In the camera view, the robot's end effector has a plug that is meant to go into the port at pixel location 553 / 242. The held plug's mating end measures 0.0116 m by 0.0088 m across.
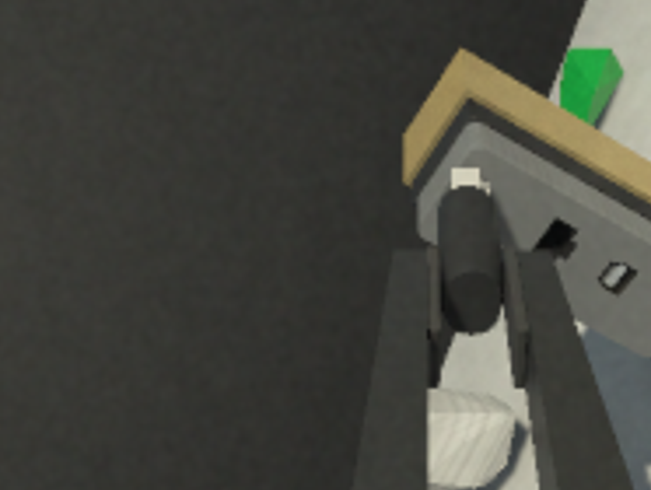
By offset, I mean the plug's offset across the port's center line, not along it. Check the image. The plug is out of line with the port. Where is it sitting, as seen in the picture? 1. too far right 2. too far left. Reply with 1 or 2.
2

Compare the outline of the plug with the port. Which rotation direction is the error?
Counterclockwise

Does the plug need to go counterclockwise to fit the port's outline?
No

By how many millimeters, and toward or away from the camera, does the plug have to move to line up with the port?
20 mm away from the camera.
